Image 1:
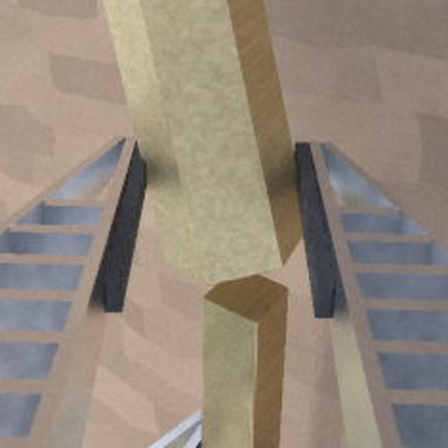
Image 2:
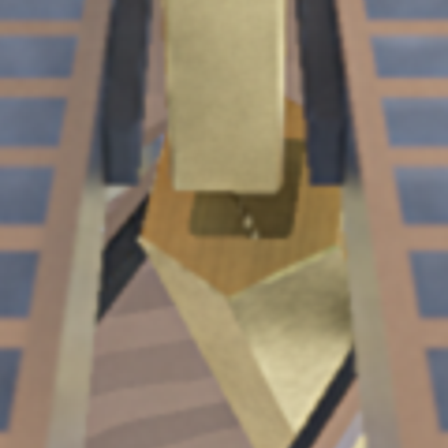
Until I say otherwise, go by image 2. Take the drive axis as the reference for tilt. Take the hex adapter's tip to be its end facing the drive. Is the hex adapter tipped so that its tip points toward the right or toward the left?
Its tip points toward the left.

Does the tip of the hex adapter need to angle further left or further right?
Further right

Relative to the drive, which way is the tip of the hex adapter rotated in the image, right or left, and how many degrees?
Left, 15 degrees

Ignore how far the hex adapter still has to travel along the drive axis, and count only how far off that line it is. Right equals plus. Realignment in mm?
-2 mm

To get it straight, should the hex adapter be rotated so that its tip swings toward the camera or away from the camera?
Toward the camera
